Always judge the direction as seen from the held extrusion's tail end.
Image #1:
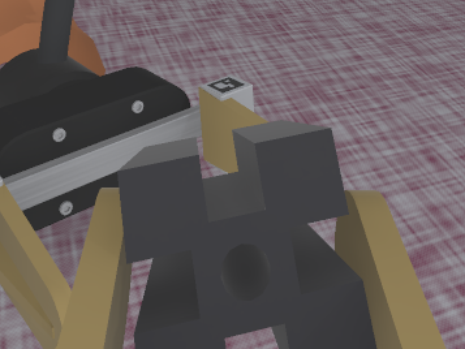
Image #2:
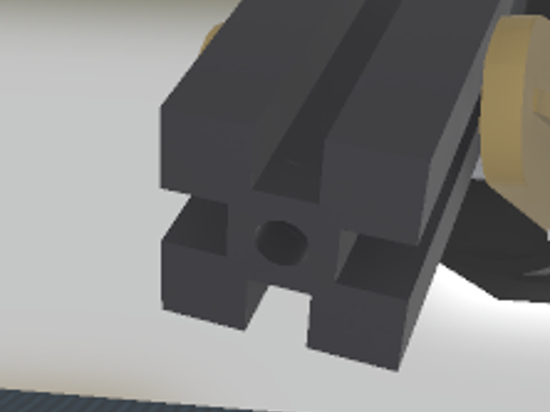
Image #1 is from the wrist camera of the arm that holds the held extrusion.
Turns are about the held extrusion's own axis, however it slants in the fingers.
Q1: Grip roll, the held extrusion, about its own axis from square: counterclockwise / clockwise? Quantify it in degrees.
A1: 11 degrees counterclockwise
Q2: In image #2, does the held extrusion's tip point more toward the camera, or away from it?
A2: Toward
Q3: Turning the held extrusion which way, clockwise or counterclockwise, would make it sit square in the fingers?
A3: Clockwise
